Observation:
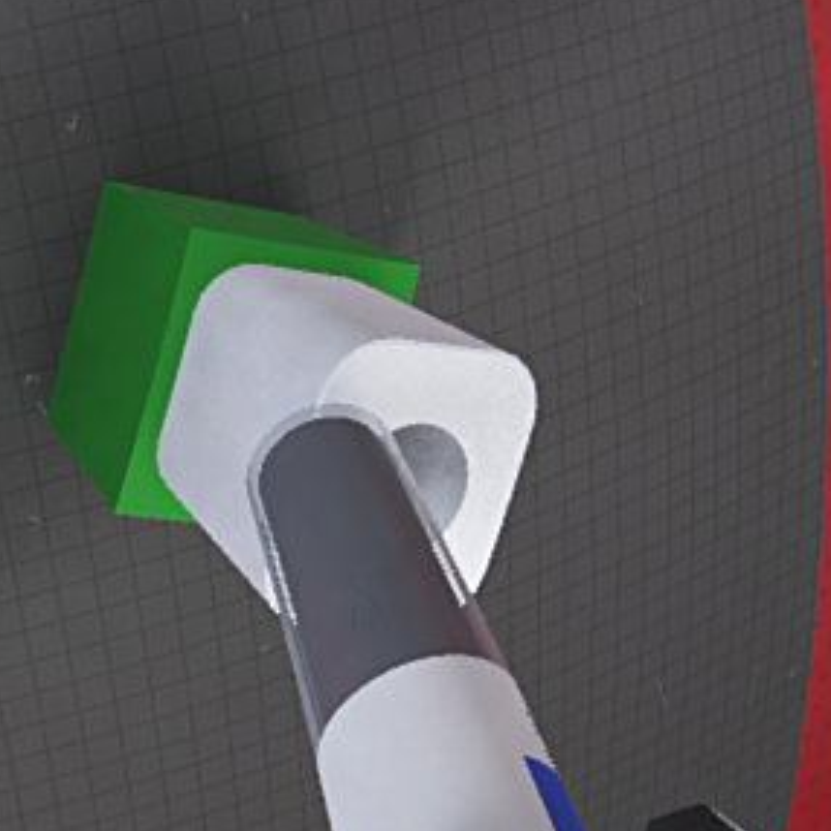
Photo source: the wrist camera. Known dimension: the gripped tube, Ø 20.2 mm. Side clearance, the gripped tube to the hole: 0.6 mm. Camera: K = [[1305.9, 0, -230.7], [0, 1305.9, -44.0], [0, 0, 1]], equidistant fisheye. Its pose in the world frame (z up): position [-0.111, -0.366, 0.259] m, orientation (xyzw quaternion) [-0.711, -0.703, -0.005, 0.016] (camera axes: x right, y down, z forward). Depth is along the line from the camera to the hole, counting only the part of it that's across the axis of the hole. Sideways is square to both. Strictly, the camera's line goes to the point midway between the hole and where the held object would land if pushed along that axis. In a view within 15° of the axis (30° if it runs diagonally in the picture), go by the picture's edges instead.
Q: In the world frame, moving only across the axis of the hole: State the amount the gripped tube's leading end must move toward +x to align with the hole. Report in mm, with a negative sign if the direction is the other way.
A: 9.9

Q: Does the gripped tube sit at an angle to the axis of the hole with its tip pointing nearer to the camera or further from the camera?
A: further

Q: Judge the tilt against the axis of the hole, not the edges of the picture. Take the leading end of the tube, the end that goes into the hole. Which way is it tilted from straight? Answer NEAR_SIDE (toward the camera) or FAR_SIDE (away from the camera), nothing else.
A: FAR_SIDE

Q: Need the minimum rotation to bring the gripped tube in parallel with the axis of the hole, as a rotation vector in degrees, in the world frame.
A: [-13, -8, 0]

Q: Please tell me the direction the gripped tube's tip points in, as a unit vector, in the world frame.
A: [-0.14, 0.22, -0.97]

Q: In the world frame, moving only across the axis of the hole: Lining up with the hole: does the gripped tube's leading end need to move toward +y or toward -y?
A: +y

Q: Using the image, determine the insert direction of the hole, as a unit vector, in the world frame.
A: [0.00, 0.00, -1.00]

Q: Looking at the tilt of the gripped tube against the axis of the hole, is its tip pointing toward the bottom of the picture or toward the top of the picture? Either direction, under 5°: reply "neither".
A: up

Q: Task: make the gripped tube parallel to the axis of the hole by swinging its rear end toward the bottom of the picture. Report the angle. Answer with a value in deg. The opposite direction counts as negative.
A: -14

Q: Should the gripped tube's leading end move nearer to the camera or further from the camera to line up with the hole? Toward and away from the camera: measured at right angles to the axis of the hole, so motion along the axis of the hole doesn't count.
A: further

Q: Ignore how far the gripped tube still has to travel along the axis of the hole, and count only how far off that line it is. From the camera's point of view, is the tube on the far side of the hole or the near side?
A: The near side

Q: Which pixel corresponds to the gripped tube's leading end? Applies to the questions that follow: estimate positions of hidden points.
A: (320, 468)

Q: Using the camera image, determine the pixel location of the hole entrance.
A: (405, 494)

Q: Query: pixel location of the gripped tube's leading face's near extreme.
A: (274, 430)

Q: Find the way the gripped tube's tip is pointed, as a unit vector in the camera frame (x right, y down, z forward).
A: [0.19, -0.13, 0.97]

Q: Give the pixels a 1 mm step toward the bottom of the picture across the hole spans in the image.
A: 7.1

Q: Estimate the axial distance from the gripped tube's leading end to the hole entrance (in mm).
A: 8.8

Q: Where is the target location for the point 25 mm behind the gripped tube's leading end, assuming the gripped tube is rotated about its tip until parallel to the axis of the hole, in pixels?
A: (410, 542)

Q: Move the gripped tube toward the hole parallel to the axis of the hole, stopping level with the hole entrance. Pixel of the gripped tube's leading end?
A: (294, 446)
